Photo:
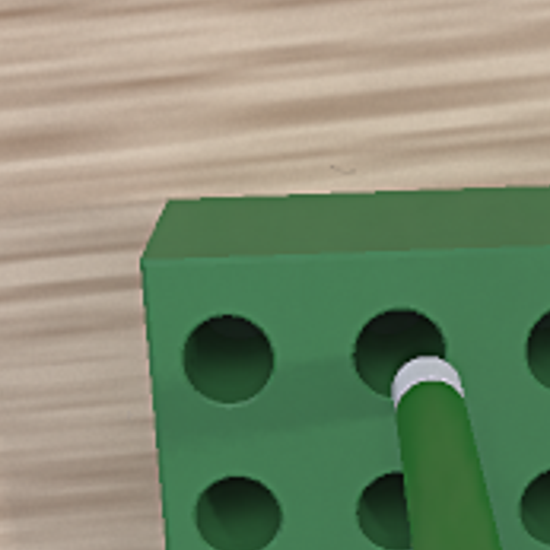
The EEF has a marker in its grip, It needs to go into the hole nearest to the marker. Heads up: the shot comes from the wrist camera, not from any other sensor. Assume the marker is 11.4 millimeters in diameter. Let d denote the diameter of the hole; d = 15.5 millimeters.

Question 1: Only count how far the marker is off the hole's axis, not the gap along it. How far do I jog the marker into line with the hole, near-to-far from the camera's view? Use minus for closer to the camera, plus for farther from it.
-5.1 mm
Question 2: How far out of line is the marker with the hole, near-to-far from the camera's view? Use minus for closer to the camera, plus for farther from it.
+5.1 mm
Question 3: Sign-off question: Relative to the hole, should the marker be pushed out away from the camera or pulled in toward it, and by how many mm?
In toward the camera, 5.1 mm
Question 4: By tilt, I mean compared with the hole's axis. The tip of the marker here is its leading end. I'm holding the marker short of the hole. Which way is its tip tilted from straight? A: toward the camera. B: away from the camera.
A
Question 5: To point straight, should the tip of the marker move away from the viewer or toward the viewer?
away
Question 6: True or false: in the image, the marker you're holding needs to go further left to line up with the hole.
True
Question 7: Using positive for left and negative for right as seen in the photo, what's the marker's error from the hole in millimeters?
-3.4 mm
